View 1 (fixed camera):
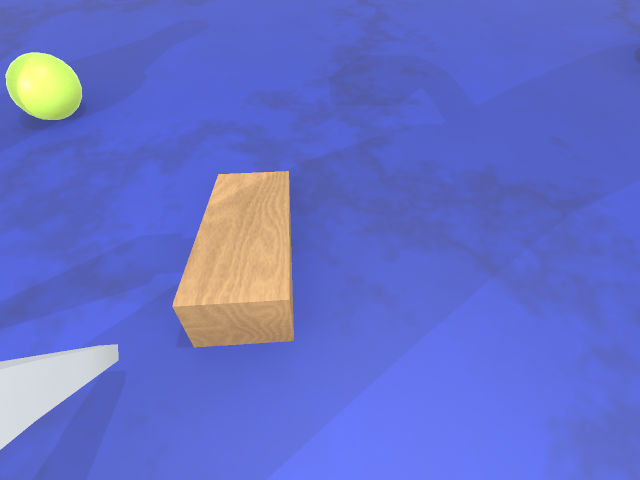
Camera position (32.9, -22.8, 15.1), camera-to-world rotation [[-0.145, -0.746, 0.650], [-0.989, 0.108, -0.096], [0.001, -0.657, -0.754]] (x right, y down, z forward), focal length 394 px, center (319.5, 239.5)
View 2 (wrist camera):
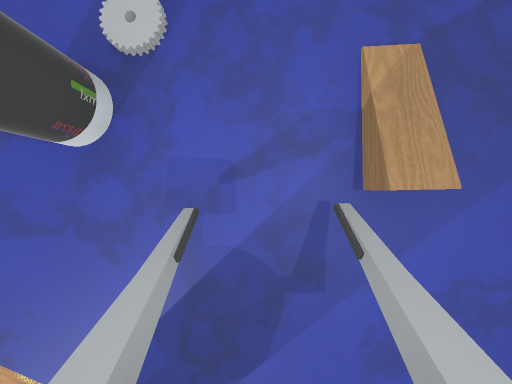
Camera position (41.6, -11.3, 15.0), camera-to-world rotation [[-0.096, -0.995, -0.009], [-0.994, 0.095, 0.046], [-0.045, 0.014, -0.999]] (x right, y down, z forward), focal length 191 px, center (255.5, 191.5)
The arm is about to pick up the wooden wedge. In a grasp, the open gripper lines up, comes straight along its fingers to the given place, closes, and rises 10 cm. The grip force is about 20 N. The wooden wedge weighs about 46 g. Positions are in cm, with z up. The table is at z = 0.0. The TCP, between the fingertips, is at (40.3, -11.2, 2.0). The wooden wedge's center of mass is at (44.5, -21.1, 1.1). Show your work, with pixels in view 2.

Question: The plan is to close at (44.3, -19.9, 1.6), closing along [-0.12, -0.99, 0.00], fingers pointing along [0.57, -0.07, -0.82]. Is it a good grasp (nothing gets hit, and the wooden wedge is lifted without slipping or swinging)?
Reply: Open fingertips: (319, 135) and (459, 137)
Their height above the table: 1.6 cm
Way in: clear.
The fingers overlap it by 1.2 cm from their tips.
Width at the pads: 4.0 cm
Once gripped, the pads press on it head-on.
Weight: about 46 g
Center of mass: (399, 134)
The pads can hold that.
Answer: Yes.
